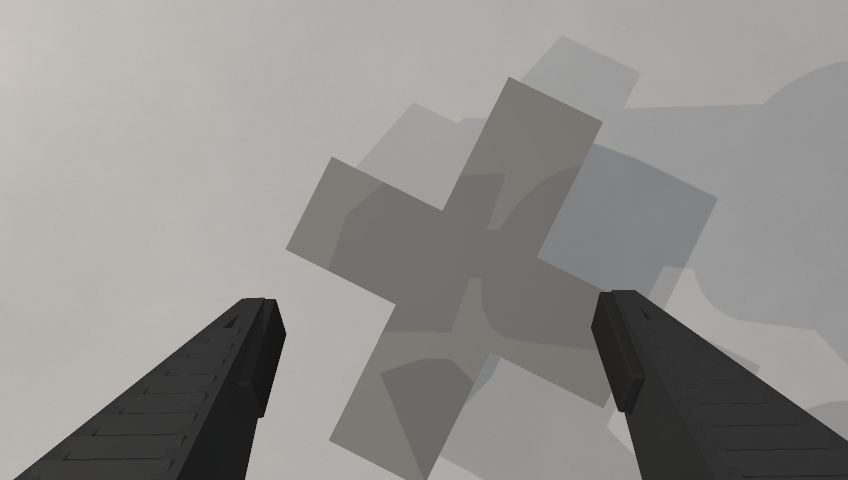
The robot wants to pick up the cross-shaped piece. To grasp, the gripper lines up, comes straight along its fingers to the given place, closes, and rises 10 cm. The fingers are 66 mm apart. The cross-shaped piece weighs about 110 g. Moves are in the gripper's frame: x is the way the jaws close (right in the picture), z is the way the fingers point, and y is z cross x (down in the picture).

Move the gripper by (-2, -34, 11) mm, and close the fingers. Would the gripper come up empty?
Yes

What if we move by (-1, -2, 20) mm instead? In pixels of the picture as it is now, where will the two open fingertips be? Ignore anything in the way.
(294, 250) and (571, 243)
